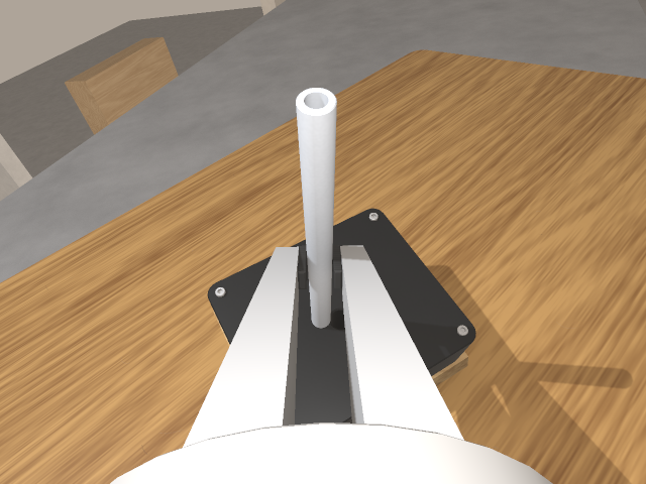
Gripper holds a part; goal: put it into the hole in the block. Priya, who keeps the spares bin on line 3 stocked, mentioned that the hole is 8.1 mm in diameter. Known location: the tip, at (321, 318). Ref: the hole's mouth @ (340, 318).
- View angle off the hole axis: 22°
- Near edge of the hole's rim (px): (340, 328)
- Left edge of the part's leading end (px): (311, 318)
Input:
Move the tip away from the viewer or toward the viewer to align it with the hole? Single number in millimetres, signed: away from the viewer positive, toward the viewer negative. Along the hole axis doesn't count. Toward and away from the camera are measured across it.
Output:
0.4
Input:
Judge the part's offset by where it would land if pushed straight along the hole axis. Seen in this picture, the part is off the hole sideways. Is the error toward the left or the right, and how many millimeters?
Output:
Toward the left, 7.8 mm
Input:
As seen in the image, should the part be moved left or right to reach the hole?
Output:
Right
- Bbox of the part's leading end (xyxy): [311, 310, 330, 327]
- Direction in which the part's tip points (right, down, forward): [0.00, 0.53, 0.85]
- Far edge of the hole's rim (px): (340, 309)
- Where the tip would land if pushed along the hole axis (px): (321, 319)
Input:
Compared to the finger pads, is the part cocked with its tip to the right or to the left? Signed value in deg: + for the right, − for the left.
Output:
0
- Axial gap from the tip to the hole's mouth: 0.1 mm
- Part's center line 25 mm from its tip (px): (320, 291)
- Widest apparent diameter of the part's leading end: 19 px
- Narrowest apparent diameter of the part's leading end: 18 px
